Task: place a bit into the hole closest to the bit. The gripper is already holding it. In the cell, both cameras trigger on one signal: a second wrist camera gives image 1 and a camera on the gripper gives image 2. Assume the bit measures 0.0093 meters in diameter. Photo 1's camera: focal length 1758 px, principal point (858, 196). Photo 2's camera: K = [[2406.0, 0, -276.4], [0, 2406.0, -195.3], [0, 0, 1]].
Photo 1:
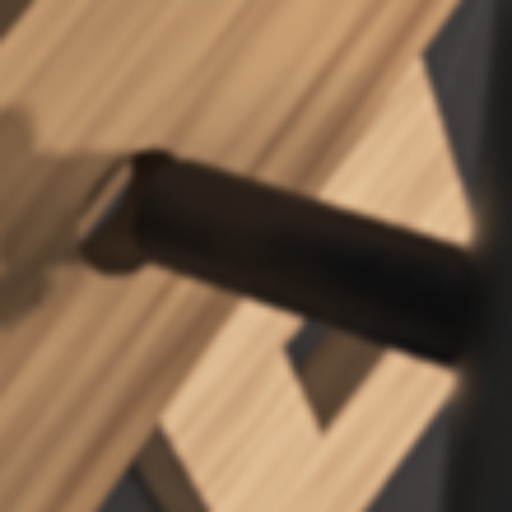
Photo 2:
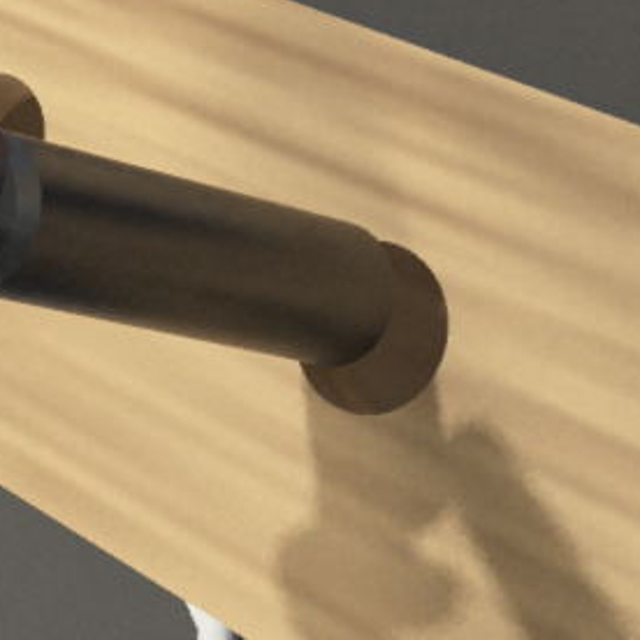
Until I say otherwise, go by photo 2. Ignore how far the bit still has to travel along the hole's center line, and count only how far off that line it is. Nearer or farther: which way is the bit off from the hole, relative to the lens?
Farther

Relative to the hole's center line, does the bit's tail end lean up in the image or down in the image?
down

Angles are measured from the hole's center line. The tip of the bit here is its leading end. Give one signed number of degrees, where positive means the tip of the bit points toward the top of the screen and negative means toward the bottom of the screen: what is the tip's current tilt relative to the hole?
4

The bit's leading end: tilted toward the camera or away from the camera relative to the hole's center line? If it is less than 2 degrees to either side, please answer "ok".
toward
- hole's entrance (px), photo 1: (135, 212)
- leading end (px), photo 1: (170, 211)
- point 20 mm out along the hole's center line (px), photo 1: (325, 304)
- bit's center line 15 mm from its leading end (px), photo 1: (313, 259)
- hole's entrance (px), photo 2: (369, 326)
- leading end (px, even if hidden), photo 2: (342, 295)
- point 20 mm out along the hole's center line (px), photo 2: (192, 267)
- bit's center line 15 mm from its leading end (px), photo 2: (191, 259)
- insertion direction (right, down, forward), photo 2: [0.70, 0.31, 0.65]
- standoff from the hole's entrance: 2 mm
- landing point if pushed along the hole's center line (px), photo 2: (356, 300)
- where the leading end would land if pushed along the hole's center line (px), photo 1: (155, 204)

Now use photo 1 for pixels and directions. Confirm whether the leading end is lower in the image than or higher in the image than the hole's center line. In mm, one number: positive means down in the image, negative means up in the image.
-1

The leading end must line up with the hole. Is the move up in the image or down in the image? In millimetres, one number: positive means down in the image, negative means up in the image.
+1
